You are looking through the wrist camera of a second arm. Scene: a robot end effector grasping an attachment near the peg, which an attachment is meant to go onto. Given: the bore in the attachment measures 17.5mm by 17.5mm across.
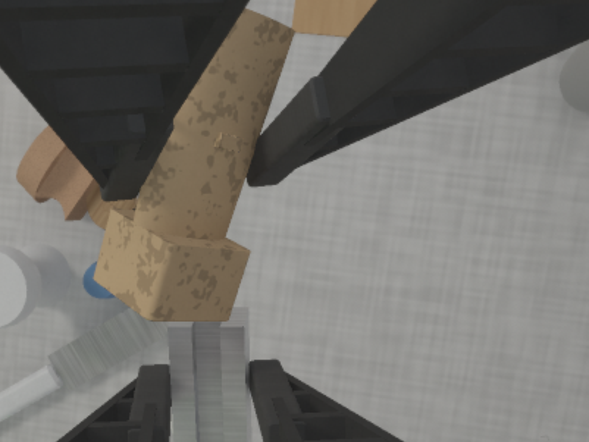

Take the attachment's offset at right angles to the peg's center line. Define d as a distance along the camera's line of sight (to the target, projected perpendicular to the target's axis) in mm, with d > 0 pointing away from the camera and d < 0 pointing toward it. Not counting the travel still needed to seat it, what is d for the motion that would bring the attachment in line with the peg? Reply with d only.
10.8

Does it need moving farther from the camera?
Yes.

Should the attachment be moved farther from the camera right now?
Yes

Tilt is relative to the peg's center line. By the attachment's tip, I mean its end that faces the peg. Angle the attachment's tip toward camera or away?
toward

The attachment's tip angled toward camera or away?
away

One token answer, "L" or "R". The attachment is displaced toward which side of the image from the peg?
L

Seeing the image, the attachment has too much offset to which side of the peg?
The left

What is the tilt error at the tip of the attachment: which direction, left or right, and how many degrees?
Left, 18°
